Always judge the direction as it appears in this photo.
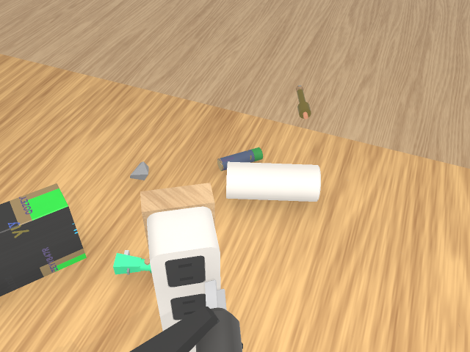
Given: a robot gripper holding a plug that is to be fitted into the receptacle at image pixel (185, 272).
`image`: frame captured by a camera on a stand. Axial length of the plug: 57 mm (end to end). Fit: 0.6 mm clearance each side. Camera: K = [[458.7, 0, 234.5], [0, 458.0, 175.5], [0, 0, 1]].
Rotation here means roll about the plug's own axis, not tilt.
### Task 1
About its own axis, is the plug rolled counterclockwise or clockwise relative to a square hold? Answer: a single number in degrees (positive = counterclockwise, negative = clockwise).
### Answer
0
